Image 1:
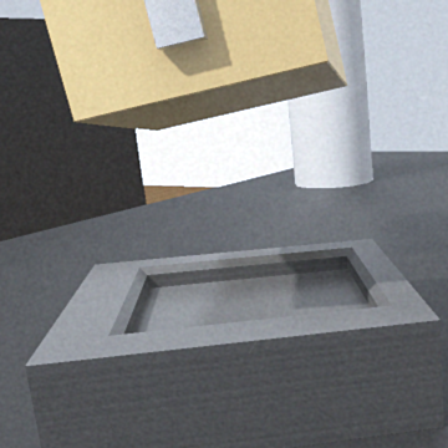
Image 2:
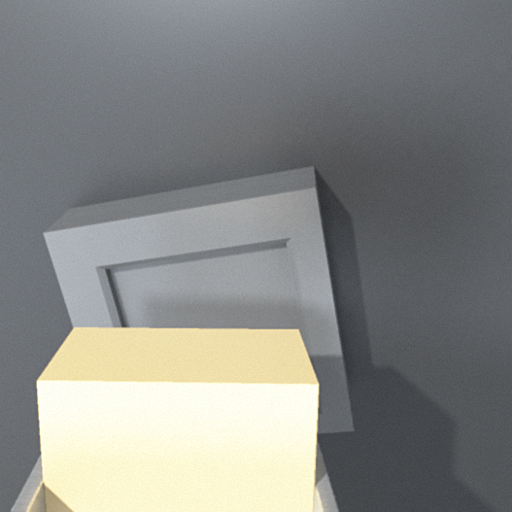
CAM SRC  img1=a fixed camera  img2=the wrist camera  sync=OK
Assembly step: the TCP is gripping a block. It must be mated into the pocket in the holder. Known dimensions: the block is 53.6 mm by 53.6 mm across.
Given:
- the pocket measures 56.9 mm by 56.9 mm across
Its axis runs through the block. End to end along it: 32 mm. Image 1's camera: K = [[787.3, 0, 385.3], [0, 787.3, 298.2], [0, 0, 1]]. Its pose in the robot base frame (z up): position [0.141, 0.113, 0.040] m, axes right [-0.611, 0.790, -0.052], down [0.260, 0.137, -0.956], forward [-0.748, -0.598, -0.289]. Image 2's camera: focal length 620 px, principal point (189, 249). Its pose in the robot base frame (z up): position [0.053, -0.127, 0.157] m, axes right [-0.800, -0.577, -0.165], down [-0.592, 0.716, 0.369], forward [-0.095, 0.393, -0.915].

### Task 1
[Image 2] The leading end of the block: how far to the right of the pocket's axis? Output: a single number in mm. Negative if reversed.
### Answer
-0.2
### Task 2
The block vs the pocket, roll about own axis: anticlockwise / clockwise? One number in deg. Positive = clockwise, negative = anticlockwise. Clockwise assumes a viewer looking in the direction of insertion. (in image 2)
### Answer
+11
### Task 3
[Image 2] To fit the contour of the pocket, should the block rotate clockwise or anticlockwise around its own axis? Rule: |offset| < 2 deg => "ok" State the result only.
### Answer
anticlockwise
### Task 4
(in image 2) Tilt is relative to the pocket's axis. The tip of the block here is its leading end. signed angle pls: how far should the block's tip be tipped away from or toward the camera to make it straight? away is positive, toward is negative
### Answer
-11°
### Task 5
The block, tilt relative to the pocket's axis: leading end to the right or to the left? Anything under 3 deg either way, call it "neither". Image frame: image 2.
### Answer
left
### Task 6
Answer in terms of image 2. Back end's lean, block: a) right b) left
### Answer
a
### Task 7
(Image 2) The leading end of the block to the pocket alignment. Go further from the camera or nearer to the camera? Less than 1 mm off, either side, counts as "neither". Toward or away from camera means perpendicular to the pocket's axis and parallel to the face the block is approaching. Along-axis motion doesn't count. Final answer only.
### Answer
neither
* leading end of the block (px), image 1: (229, 102)
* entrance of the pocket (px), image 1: (250, 284)
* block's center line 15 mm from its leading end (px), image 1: (213, 37)
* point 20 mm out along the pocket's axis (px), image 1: (242, 205)
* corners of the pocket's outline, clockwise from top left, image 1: (146, 268), (346, 249), (381, 303), (119, 331)
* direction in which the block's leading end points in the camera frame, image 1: [0.22, 0.96, 0.17]
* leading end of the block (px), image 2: (186, 430)
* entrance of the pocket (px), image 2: (210, 341)
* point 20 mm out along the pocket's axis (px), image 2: (201, 376)
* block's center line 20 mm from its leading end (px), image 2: (181, 476)
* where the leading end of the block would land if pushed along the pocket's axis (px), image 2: (210, 340)
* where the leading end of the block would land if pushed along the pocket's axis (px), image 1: (248, 284)
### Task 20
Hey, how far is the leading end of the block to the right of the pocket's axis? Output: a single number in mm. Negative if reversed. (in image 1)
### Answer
-0.5
